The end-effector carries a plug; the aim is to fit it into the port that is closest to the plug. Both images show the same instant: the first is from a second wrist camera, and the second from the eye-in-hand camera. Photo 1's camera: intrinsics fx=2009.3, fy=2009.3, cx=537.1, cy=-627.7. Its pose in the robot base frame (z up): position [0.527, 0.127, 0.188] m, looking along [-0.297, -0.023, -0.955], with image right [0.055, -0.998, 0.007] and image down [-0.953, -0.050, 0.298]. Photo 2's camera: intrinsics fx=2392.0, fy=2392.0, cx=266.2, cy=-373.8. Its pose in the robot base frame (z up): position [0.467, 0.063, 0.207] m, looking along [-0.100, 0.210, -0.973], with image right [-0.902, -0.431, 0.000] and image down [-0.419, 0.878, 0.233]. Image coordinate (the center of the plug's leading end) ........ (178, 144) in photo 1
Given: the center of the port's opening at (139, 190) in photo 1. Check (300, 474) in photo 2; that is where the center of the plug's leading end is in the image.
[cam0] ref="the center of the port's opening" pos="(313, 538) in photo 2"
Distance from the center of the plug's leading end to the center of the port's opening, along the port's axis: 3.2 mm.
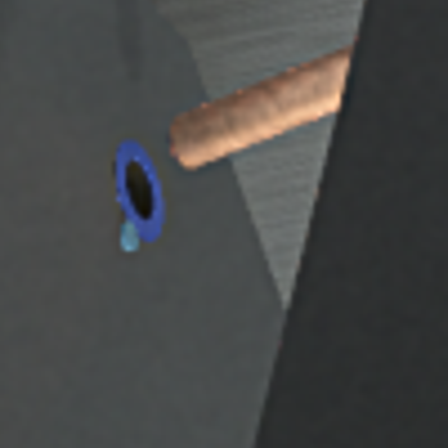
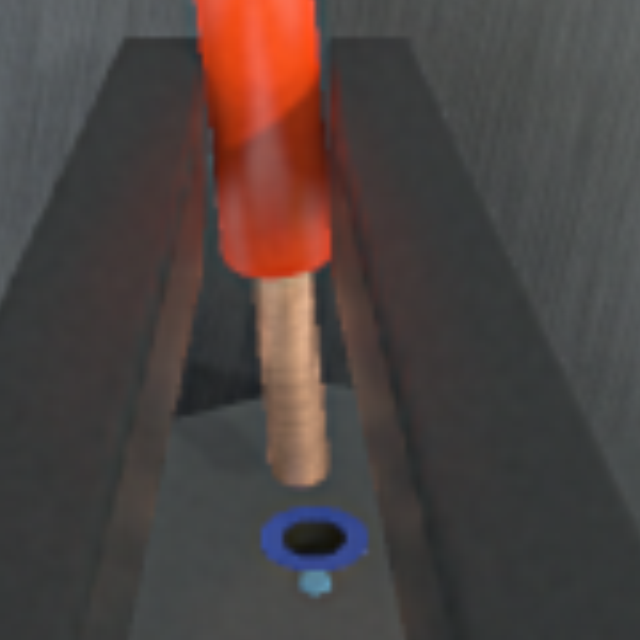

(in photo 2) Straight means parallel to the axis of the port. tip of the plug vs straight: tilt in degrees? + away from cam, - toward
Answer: +4°

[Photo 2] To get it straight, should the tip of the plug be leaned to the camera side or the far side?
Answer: Lean it 4° to the camera side.

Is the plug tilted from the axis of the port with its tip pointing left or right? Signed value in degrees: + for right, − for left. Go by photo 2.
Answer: +4

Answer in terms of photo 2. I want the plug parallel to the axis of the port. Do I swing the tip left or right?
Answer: Left

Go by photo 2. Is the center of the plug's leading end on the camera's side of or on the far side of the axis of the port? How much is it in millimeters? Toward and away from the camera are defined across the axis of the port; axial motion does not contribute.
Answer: Far side, 2.6 mm
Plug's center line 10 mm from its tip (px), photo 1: (292, 98)
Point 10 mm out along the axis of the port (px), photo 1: (259, 145)
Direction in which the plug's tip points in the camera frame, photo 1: [-0.89, 0.42, 0.19]
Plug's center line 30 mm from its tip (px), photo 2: (263, 87)
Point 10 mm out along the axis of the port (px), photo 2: (312, 408)
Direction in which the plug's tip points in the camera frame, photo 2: [0.09, 0.95, 0.29]
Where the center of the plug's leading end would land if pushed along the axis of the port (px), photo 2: (301, 516)
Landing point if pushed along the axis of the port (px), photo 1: (140, 158)
